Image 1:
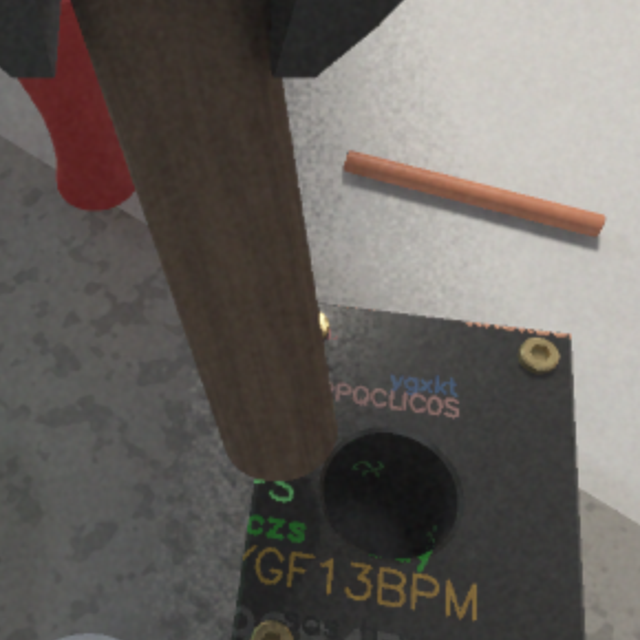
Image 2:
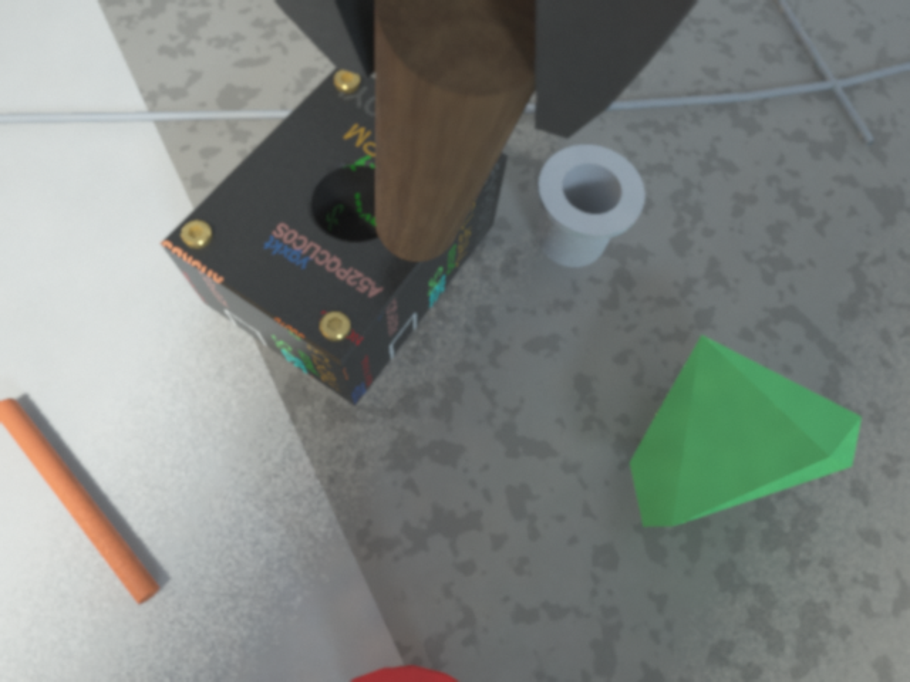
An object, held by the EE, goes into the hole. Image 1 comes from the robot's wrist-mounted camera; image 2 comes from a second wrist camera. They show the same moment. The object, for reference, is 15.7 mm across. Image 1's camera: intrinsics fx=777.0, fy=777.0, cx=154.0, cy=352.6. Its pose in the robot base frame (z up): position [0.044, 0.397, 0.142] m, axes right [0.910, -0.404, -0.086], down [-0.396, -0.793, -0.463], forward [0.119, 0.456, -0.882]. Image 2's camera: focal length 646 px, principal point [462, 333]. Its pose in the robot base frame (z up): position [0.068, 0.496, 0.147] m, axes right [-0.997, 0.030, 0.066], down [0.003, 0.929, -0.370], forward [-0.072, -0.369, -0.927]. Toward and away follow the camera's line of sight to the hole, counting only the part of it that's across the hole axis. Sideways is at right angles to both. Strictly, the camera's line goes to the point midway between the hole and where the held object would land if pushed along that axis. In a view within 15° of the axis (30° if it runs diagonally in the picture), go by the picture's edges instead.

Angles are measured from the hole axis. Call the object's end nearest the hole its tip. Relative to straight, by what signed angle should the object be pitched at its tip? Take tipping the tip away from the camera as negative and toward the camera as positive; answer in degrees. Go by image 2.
+18°
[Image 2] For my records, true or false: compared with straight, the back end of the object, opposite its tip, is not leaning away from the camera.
True
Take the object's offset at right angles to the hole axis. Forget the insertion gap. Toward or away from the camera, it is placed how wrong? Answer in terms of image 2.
Too much toward the camera
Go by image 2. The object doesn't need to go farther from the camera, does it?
Yes, it does.
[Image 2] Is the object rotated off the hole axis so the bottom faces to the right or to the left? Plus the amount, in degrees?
Left, 2°
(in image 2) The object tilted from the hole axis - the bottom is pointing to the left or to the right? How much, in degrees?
Left, 2°
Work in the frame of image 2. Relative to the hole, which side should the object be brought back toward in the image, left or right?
Left
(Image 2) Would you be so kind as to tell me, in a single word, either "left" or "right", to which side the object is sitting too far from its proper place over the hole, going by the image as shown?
right
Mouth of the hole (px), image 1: [390, 492]
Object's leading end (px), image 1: [279, 432]
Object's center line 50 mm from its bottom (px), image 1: [200, 117]
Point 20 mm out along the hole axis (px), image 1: [420, 442]
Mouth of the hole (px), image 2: [356, 200]
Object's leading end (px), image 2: [417, 220]
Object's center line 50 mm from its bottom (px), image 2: [445, 111]
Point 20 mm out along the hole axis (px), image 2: [347, 139]
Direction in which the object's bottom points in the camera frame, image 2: [-0.13, 0.07, 0.99]
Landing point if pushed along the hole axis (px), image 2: [417, 249]
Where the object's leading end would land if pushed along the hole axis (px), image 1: [275, 460]
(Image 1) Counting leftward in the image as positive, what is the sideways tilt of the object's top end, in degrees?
15°
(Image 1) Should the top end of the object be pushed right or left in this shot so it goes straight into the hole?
Right.
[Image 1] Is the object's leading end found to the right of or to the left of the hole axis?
Left
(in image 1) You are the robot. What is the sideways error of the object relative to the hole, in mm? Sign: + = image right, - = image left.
-17.1 mm
